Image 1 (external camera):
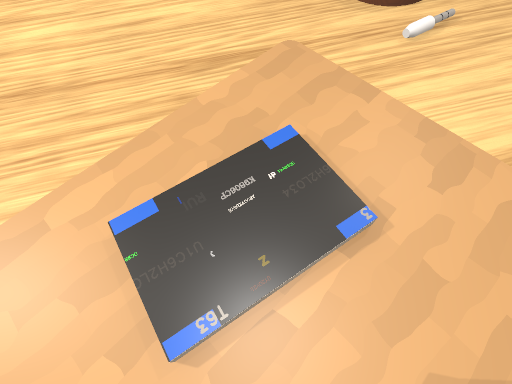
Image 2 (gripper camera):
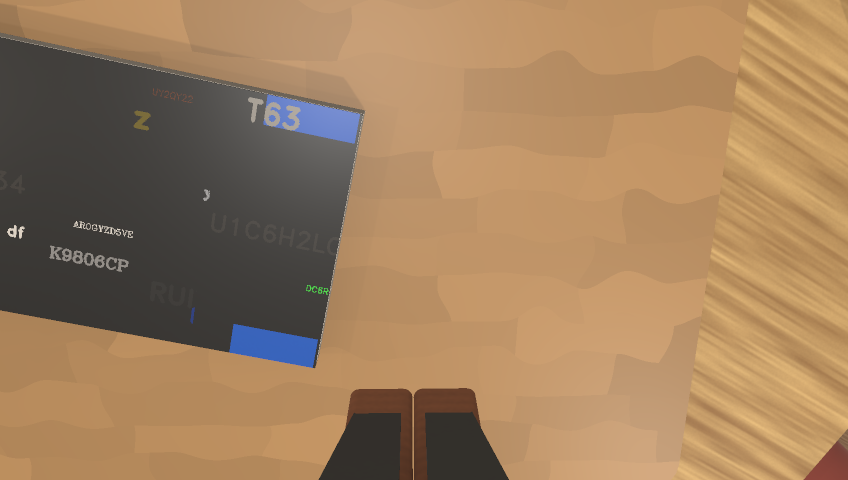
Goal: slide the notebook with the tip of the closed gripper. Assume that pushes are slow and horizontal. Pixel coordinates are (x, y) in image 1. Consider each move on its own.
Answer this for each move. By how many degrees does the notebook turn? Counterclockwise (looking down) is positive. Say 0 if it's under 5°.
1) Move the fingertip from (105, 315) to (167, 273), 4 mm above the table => 0
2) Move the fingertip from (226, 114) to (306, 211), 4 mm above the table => -38
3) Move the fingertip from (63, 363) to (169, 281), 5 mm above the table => 0
